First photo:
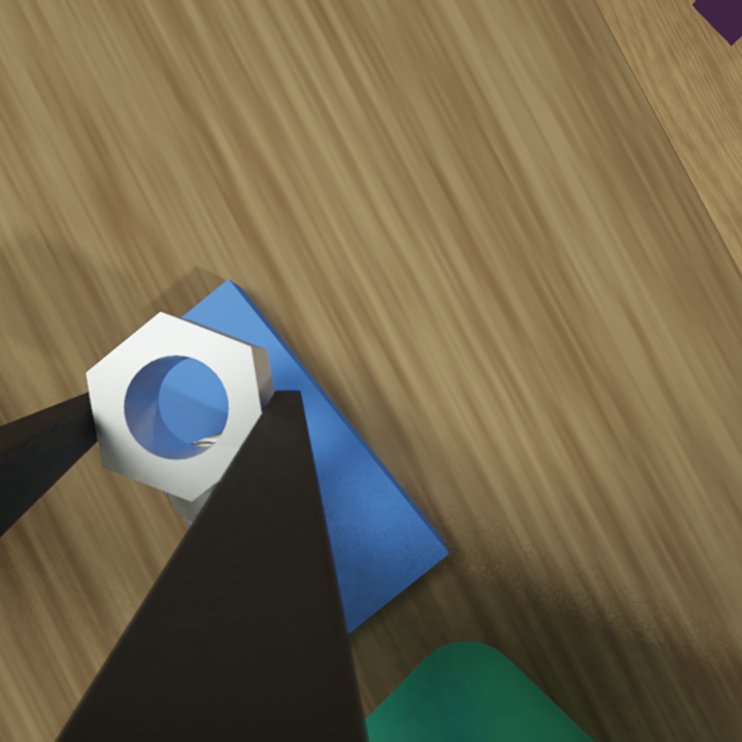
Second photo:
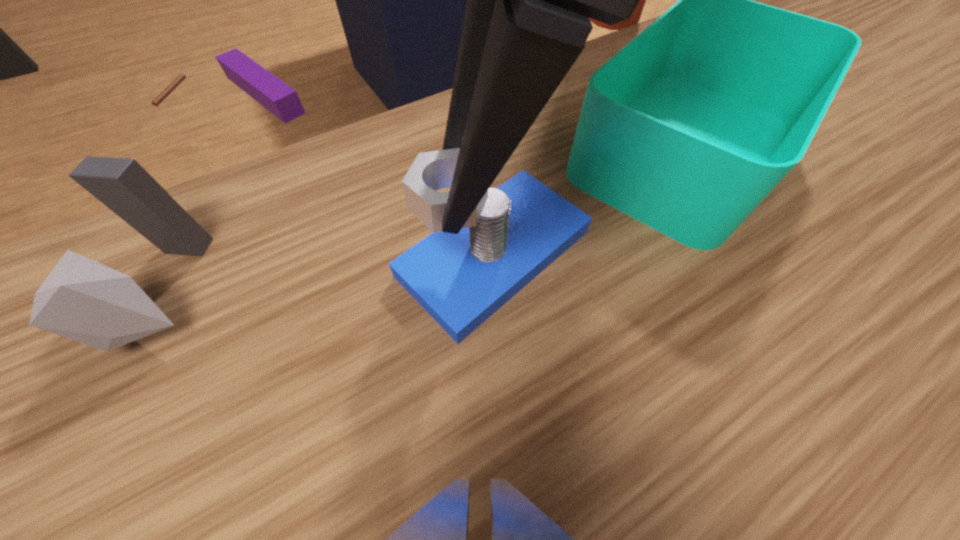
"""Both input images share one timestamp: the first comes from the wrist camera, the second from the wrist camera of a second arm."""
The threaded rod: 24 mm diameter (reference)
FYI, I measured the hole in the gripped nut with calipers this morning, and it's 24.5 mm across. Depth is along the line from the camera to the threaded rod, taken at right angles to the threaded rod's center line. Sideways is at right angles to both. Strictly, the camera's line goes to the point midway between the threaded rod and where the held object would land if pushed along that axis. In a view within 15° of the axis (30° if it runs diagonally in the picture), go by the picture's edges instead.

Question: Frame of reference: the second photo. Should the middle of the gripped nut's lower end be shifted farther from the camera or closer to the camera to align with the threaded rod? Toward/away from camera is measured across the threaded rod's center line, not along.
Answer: Farther
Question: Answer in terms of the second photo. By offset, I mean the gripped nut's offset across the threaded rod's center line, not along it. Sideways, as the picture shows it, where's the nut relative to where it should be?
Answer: Too far left
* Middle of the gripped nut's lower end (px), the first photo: (203, 401)
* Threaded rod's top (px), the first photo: (206, 484)
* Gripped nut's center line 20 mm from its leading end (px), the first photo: (176, 407)
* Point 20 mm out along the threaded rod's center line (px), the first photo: (177, 501)
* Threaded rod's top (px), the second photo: (489, 201)
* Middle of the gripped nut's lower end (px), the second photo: (448, 203)
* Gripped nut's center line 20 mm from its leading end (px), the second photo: (446, 175)
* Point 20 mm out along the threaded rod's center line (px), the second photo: (490, 174)
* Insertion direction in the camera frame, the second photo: [0.00, 0.54, 0.84]
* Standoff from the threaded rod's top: 0.9 mm
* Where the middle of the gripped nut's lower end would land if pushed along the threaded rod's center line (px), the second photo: (448, 204)
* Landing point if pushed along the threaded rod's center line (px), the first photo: (205, 400)
